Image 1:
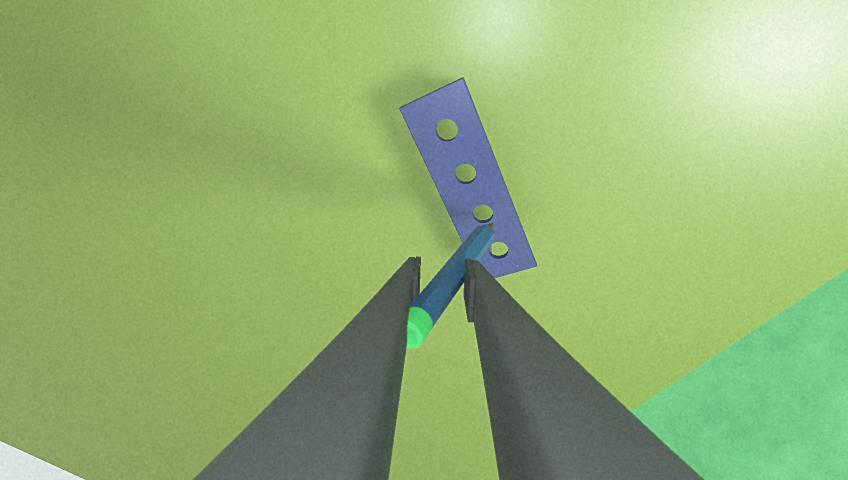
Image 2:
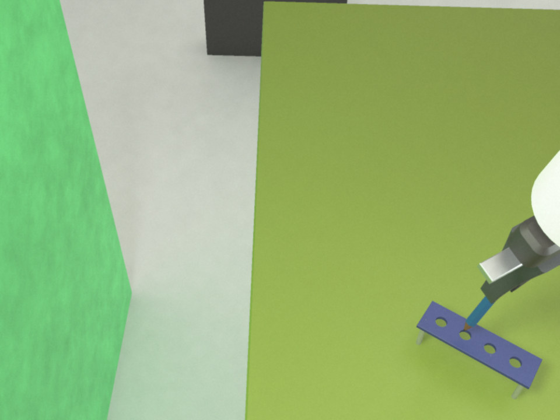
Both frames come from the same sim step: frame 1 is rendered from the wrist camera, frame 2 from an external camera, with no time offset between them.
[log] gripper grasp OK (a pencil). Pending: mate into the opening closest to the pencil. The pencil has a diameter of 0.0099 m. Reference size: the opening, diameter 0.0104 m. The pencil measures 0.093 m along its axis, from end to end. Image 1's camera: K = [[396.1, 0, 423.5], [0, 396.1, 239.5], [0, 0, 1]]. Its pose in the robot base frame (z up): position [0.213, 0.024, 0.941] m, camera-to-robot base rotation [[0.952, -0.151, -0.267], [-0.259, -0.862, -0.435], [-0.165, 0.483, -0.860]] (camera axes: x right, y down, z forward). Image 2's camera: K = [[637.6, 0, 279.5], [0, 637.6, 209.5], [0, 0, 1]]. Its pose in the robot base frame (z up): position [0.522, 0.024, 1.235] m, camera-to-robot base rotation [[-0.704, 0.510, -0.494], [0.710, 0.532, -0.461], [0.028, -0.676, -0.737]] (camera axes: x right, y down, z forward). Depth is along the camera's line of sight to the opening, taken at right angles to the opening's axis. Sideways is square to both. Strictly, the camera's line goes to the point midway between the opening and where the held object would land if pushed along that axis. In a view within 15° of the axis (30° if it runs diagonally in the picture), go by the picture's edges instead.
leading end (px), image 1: [492, 223]
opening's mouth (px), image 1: [482, 214]
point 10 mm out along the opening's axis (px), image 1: [481, 222]
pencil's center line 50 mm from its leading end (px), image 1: [456, 270]
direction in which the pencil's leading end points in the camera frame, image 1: [0.41, -0.38, 0.83]
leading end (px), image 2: [463, 330]
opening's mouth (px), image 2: [465, 334]
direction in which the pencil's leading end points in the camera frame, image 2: [-0.28, 0.70, 0.66]
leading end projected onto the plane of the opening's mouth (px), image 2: [460, 337]
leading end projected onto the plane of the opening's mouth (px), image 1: [492, 214]
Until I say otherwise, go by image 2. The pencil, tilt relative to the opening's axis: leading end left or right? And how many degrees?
left, 11°
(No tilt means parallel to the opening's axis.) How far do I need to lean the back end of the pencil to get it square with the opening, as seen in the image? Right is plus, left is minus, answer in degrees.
-11°
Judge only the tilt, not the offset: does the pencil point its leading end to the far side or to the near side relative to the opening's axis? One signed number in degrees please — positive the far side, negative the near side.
-11
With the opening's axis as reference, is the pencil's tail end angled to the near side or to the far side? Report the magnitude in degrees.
far side, 11°
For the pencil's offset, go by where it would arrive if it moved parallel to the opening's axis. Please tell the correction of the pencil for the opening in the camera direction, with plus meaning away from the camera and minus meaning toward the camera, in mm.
+4.3 mm
